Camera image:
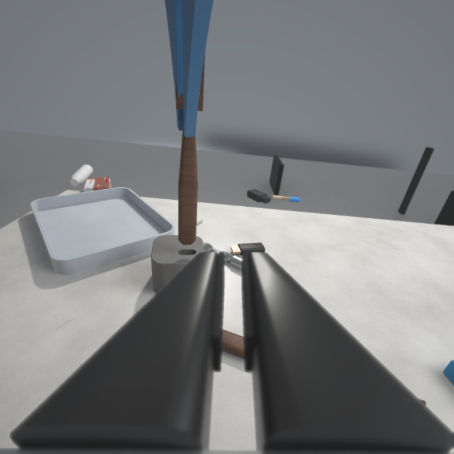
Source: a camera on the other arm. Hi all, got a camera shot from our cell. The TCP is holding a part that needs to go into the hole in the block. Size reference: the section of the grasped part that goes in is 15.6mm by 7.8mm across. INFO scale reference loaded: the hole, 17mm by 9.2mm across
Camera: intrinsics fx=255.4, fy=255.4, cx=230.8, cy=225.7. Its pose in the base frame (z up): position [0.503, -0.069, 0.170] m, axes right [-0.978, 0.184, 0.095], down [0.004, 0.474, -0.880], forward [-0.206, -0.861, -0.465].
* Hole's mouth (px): (187, 252)
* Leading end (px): (187, 243)
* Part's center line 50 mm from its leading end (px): (188, 190)
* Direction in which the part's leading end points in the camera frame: [-0.09, 0.88, 0.46]
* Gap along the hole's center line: 10 mm
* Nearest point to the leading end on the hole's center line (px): (187, 242)
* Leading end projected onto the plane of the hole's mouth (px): (187, 252)
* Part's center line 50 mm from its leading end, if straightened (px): (188, 190)

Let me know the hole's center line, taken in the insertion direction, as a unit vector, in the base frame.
[0.00, 0.00, -1.00]

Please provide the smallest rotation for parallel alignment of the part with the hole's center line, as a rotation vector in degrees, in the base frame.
[0, 0, 0]

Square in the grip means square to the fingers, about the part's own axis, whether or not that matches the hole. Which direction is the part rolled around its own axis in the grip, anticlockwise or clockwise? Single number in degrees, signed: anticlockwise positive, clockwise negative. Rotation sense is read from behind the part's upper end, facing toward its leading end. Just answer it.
-20

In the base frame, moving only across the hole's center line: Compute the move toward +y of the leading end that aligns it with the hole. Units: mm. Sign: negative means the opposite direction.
-1

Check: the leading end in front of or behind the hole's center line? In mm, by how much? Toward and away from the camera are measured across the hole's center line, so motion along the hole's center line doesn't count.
In front, 1 mm
